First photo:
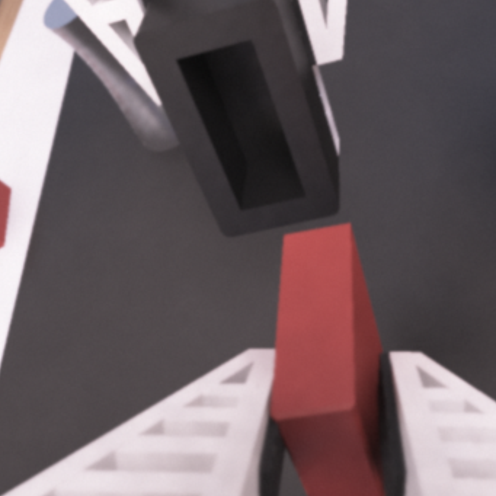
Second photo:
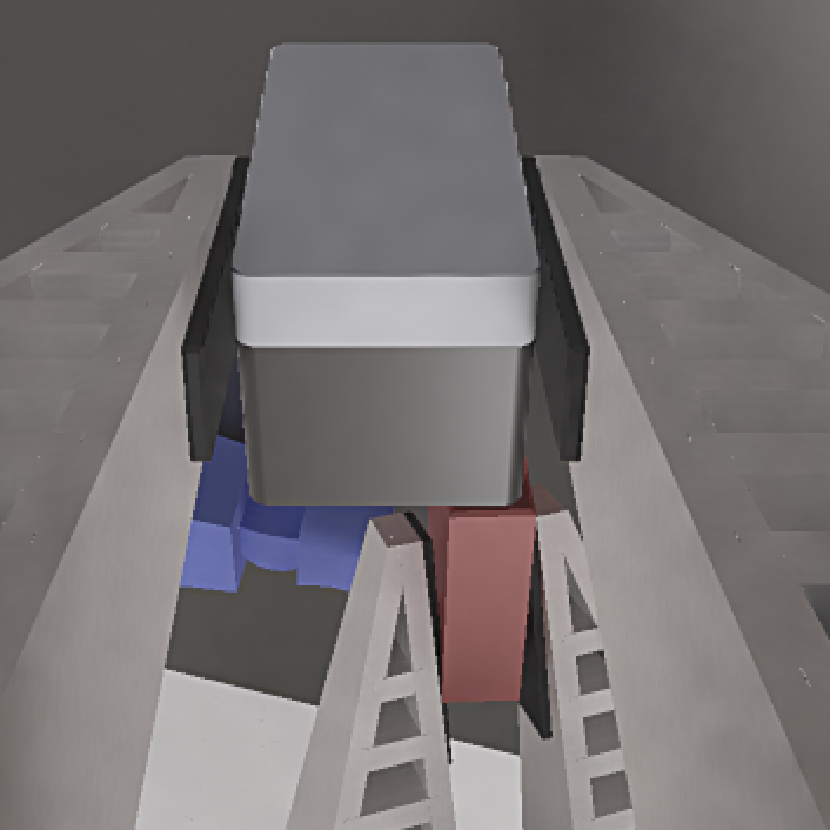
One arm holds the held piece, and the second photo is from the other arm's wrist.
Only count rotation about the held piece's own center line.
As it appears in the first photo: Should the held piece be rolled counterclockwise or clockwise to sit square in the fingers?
clockwise

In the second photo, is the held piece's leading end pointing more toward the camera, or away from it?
toward

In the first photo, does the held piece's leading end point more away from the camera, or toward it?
away
